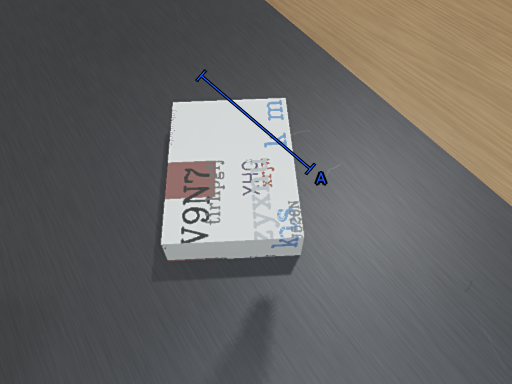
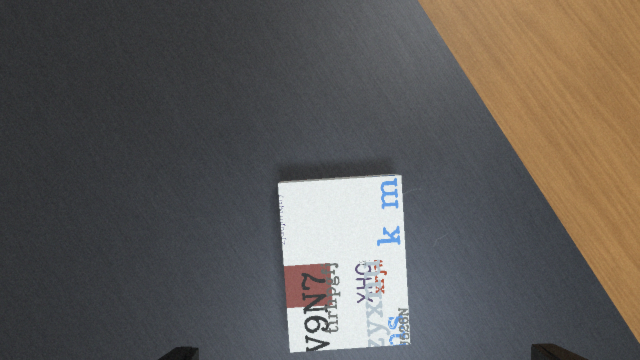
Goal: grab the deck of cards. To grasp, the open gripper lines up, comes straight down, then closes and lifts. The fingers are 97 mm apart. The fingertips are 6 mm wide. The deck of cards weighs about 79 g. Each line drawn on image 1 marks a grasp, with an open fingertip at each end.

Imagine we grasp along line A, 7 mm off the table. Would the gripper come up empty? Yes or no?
Yes
